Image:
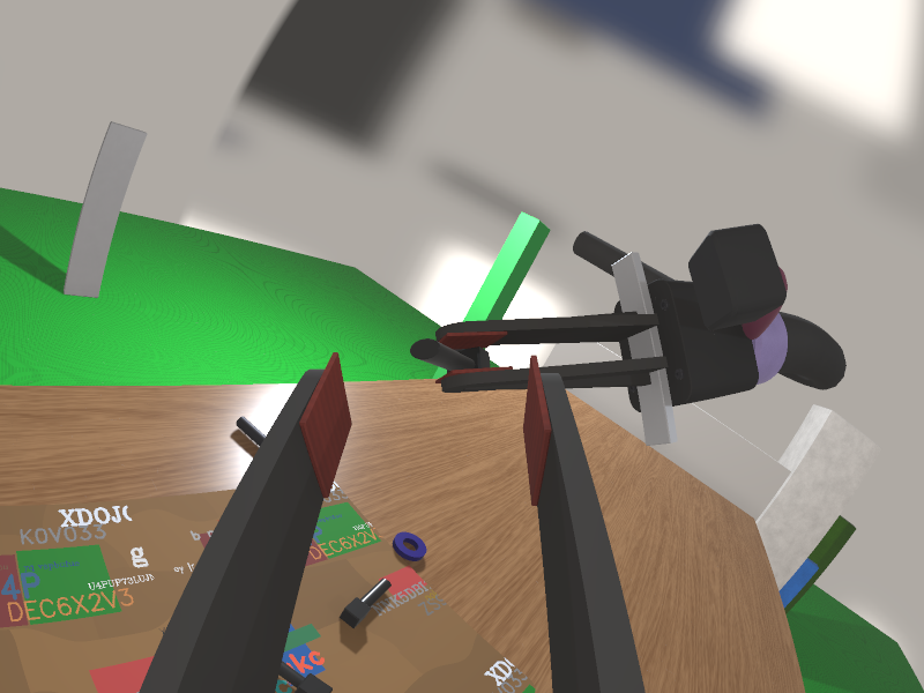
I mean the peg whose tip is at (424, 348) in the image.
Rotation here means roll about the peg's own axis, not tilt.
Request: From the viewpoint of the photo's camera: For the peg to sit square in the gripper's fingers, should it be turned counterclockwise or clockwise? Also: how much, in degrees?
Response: 4 degrees counterclockwise

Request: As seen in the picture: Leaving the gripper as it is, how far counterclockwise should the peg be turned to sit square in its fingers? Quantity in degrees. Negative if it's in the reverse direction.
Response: 4
